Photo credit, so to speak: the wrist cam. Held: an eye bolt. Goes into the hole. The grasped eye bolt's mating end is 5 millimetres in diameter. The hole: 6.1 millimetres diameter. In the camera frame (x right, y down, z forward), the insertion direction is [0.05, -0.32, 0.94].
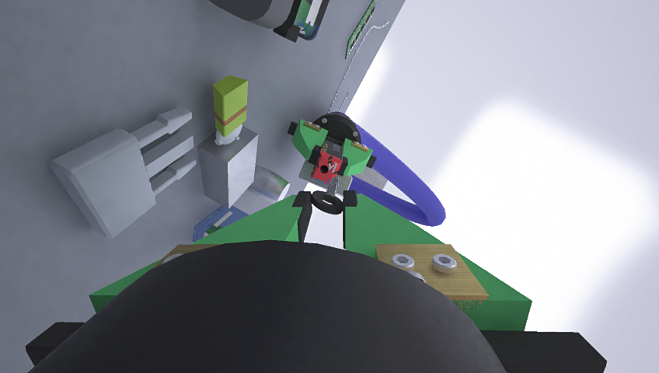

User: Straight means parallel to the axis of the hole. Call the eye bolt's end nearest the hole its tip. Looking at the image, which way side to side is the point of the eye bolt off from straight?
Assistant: Right

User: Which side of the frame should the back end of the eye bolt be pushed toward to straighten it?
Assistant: Right

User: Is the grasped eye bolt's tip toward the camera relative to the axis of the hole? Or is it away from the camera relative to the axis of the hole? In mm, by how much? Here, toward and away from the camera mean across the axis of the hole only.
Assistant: Toward, 2 mm

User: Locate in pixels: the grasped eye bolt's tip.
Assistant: (335, 180)

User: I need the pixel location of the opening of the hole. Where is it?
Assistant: (324, 169)

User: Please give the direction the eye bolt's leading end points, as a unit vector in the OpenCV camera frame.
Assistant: [0.13, -0.30, 0.94]

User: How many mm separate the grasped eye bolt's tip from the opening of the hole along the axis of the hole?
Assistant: Can't tell exactly at this size: about 17 to 36 mm. A closer look would settle it.

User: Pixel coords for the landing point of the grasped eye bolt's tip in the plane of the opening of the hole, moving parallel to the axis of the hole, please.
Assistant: (337, 168)
